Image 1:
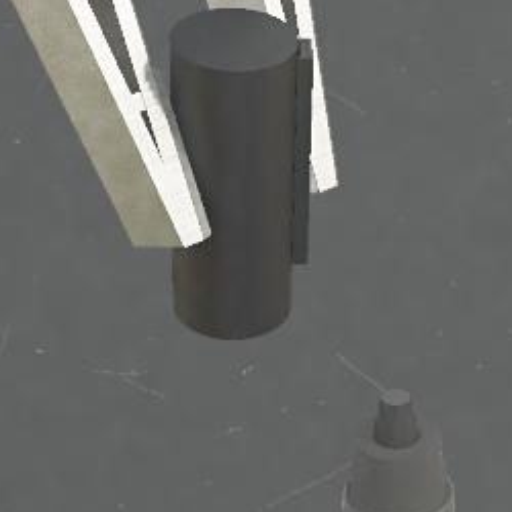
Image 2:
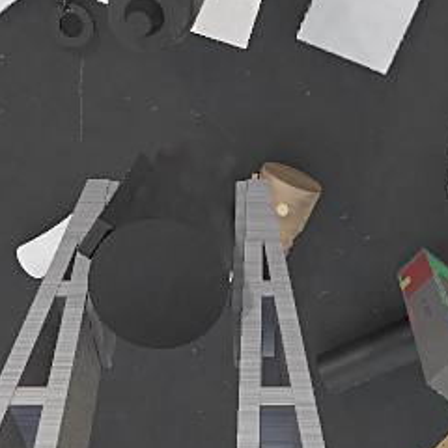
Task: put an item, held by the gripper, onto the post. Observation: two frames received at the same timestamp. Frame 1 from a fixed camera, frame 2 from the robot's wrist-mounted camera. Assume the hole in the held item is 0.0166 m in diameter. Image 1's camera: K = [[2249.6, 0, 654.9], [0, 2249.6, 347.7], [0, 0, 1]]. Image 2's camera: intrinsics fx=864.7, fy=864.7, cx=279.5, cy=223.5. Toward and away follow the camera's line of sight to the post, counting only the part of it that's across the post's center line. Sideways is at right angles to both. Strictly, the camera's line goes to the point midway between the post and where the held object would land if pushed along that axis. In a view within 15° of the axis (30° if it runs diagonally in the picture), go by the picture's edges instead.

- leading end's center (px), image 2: (193, 187)

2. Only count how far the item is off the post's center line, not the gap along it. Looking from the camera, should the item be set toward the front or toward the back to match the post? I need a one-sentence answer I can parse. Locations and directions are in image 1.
It should be set toward the front.

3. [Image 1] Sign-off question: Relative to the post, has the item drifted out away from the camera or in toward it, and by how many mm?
Out away from the camera, 18.0 mm
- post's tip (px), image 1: (395, 397)
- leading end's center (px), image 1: (232, 305)
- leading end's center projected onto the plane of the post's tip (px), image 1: (235, 346)

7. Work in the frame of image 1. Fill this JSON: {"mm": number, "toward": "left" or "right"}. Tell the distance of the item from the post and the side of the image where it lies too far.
{"mm": 26.0, "toward": "left"}
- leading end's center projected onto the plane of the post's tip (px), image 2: (196, 172)

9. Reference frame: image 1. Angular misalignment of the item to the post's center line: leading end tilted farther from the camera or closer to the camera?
farther

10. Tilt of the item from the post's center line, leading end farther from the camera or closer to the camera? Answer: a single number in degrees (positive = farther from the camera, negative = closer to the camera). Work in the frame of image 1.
+5
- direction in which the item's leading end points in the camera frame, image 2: [0.00, -0.31, 0.95]
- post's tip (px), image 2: (138, 24)
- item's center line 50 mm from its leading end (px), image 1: (234, 45)
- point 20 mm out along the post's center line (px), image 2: (120, 48)
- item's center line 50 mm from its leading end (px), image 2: (158, 282)
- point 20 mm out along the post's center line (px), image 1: (392, 293)
